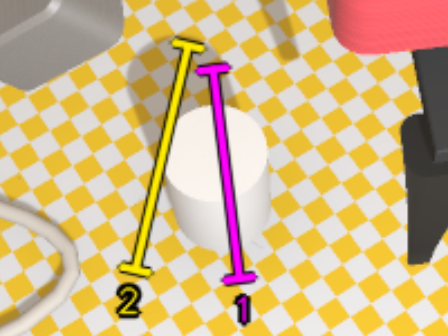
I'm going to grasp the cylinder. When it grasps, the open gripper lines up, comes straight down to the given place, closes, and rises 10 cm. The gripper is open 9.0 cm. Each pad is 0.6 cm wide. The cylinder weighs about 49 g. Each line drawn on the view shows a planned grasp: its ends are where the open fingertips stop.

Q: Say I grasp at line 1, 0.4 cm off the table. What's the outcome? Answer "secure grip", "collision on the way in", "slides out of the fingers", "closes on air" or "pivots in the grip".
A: secure grip
